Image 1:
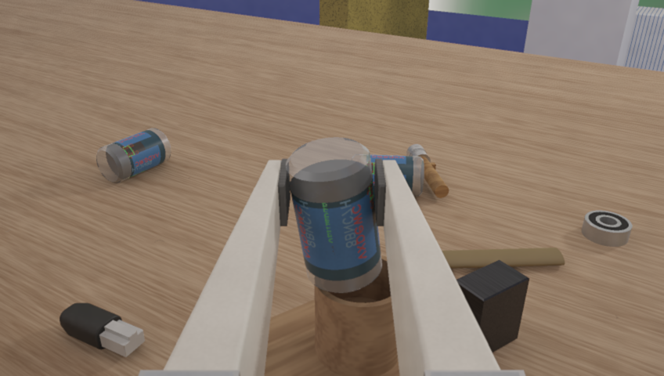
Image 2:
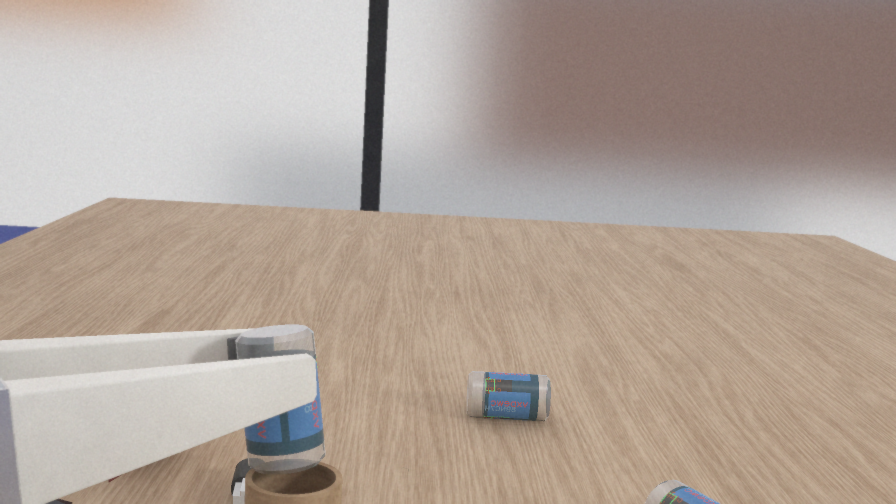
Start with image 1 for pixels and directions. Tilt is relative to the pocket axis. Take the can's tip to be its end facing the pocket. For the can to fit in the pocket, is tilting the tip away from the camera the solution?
No
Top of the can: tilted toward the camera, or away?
Toward
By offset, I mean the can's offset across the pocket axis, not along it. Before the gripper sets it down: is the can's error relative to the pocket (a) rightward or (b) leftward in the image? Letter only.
b
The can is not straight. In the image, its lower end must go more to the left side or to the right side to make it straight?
left
